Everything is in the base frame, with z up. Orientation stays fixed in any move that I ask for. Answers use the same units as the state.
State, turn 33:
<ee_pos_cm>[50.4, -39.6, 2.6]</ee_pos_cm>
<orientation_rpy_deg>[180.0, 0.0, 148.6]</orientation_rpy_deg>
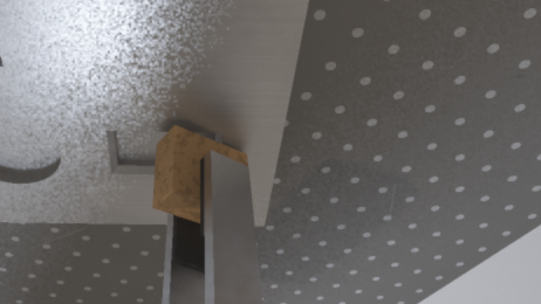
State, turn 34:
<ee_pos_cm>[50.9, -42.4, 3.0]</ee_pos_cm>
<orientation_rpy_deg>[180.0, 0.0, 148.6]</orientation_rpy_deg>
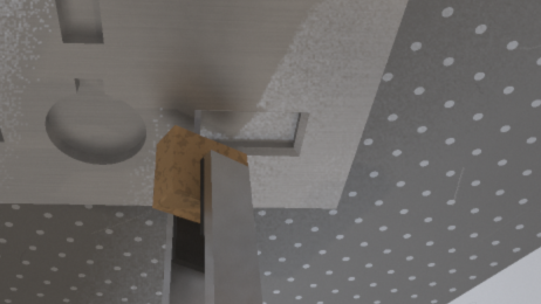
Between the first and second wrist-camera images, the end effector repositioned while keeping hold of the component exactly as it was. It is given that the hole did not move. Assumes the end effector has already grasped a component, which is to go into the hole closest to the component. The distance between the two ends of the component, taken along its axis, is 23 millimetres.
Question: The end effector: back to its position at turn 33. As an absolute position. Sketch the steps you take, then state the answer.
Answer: Now at [50.9, -42.4, 3.0]
Move by [-0.5, 2.8, -0.4]
x: 50.9 - 0.5 = 50.4
y: -42.4 + 2.8 = -39.6
z: 3.0 - 0.4 = 2.6
Answer: [50.4, -39.6, 2.6]
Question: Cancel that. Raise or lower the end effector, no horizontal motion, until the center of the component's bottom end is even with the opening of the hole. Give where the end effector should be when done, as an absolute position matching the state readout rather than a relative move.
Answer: [50.9, -42.4, 2.4]
